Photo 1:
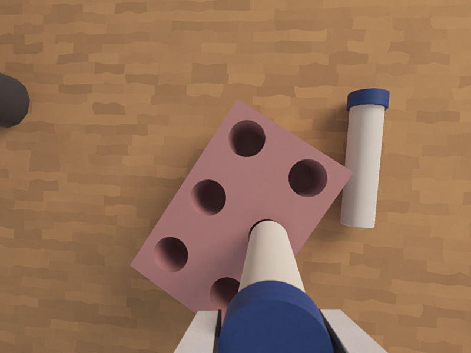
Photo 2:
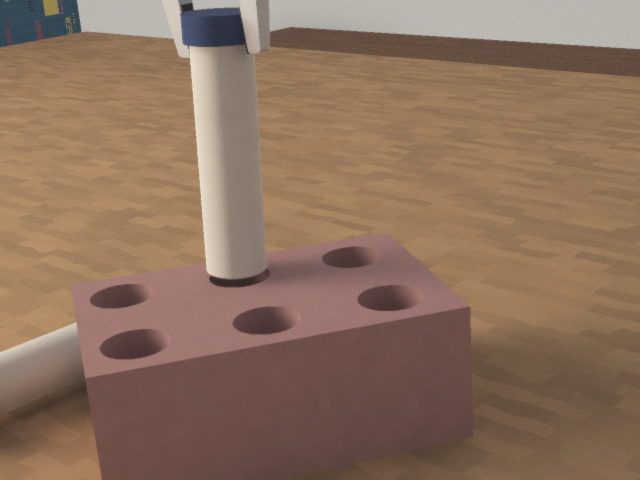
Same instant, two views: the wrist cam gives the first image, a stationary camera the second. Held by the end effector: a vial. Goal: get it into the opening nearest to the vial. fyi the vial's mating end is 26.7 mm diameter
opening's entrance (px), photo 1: (266, 237)
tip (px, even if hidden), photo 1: (268, 238)
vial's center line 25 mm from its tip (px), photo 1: (269, 250)
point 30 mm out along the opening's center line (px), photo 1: (267, 250)
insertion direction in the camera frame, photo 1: [0.11, -0.01, 0.99]
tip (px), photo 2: (237, 269)
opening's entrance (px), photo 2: (239, 275)
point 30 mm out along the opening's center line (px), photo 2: (232, 211)
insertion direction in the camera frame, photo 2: [0.07, 0.94, 0.34]
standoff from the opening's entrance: 2.6 mm
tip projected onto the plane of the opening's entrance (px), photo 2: (237, 275)
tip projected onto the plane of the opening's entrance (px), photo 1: (268, 238)
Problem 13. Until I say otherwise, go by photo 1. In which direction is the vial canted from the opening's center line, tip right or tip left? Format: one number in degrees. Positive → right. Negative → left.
+1
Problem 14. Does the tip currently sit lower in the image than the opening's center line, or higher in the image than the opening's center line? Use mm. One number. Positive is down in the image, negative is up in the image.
+0.1
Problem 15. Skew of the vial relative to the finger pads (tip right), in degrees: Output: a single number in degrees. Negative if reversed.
+6
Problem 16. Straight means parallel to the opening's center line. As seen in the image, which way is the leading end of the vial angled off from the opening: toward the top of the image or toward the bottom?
top
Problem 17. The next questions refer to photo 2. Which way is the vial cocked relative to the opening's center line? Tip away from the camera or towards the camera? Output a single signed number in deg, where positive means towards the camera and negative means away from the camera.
+1
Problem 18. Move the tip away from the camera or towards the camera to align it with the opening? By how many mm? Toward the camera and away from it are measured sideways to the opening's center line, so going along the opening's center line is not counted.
1.0 mm towards
